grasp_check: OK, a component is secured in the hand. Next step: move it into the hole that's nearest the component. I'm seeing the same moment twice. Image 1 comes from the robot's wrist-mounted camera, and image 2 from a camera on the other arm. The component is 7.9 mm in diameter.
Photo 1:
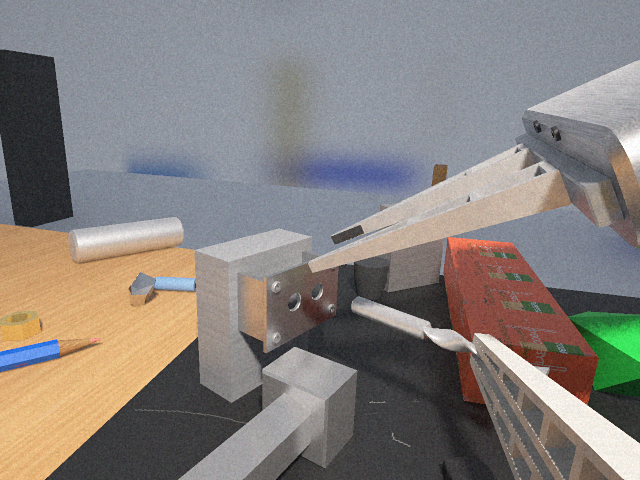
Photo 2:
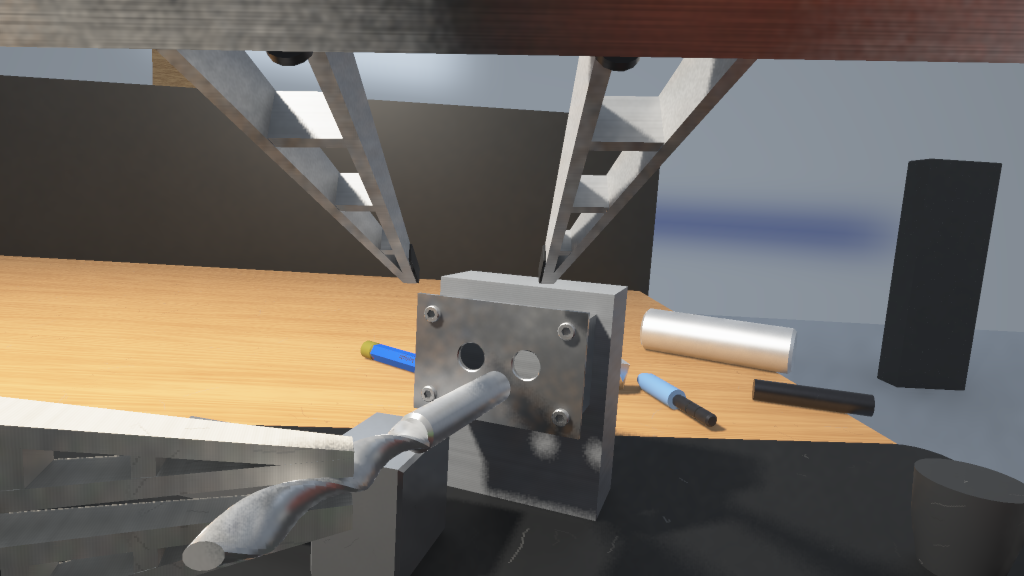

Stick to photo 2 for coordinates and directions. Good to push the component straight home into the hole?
No. Tilt the component's rear end 4 deg to the right, pivoting on its leading end. Then guide it straight in.
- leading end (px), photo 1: (355, 304)
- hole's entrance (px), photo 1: (317, 291)
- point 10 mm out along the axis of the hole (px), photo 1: (333, 297)
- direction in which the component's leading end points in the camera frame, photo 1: [-0.74, -0.21, 0.63]
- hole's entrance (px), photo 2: (525, 365)
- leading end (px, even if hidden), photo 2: (497, 386)
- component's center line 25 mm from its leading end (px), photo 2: (445, 415)
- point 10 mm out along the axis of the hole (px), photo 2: (513, 374)
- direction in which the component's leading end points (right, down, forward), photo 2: [0.40, -0.09, 0.91]
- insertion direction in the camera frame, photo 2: [0.34, -0.10, 0.93]
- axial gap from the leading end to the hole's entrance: 2.22 cm
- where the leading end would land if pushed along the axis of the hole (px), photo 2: (526, 365)
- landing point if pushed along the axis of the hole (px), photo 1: (317, 291)
